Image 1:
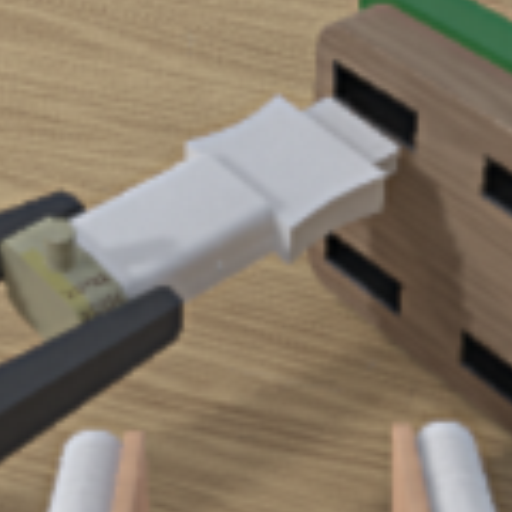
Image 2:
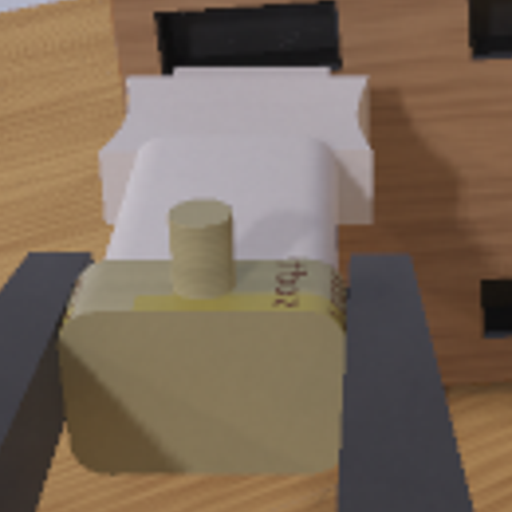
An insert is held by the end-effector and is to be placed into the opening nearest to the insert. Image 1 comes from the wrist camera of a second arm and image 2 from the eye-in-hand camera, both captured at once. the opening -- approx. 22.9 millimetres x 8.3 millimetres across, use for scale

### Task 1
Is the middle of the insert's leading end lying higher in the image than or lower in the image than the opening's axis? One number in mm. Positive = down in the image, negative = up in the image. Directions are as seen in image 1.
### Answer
4

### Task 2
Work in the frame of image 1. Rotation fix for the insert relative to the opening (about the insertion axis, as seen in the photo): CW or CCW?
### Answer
CCW

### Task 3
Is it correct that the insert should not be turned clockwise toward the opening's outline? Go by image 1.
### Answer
Yes

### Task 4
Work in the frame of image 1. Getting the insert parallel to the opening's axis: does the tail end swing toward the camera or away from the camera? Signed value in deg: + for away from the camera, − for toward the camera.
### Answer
-1

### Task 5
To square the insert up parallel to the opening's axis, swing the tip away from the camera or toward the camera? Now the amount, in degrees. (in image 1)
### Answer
Away, 1°

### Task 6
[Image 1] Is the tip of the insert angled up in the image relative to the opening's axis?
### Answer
Yes

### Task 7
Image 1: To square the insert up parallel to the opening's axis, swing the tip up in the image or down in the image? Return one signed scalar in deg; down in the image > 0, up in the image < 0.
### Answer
4

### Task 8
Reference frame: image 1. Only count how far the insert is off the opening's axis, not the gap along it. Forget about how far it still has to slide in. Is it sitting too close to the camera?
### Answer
No

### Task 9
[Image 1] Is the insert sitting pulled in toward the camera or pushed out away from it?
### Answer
Pushed out away from the camera, 3 mm.
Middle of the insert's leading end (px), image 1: (363, 132)
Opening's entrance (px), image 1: (373, 105)
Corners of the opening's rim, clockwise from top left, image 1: (335, 62), (416, 113), (413, 149), (333, 97)
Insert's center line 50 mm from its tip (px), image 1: (157, 246)
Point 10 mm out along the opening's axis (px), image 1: (334, 122)
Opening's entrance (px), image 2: (248, 41)
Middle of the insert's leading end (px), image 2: (252, 85)
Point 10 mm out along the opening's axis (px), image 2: (241, 63)
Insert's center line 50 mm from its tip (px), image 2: (225, 263)
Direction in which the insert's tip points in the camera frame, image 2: [-0.01, -0.48, 0.88]
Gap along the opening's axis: 2 mm
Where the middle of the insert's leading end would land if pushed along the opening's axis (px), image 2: (254, 79)
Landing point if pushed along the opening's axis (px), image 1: (372, 128)
